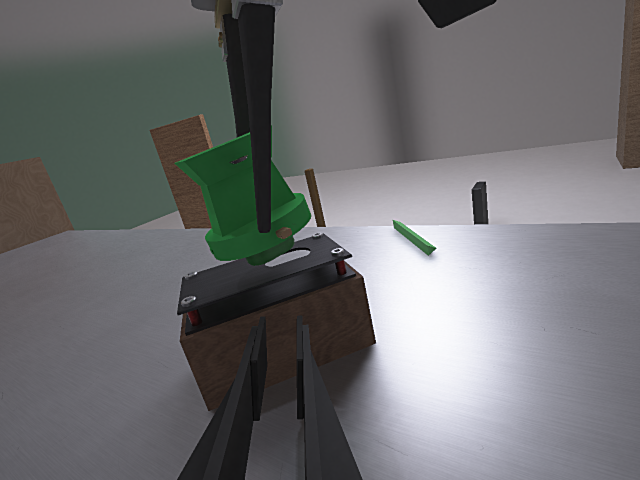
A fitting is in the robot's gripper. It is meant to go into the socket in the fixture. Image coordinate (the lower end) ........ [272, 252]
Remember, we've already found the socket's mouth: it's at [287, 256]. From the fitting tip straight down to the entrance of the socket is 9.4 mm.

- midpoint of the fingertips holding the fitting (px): [255, 218]
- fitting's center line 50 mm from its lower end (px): [228, 157]
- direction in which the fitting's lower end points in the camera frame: [0.34, 0.87, 0.36]
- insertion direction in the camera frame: [0.21, 0.92, 0.33]
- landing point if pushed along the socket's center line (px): [276, 269]

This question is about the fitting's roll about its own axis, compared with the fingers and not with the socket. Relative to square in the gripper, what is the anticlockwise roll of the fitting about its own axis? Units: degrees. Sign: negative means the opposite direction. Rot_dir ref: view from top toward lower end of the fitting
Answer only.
15

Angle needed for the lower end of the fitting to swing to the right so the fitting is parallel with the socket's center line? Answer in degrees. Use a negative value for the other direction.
-8

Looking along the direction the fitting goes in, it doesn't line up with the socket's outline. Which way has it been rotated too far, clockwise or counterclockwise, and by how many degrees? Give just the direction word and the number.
counterclockwise 15

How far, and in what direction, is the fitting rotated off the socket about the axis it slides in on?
15 degrees counterclockwise

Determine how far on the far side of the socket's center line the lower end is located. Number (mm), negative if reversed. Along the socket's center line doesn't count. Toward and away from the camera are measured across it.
-14.1

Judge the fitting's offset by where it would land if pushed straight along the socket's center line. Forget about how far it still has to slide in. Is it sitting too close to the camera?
Yes

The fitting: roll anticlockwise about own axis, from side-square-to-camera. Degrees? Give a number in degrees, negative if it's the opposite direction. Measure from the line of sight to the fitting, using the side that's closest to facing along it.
17
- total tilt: 8°
